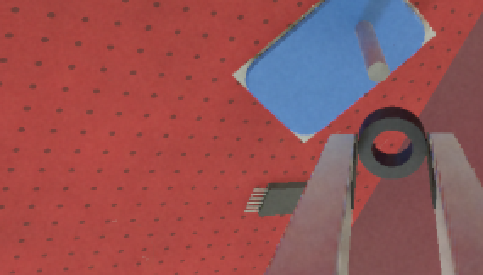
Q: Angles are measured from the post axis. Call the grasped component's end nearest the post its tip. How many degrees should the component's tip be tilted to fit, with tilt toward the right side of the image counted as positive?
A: -8°

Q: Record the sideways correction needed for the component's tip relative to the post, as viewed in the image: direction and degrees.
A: Left, 8°

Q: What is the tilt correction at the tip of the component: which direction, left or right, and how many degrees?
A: Left, 8°

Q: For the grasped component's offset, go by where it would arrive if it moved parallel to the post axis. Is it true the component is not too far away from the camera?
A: No
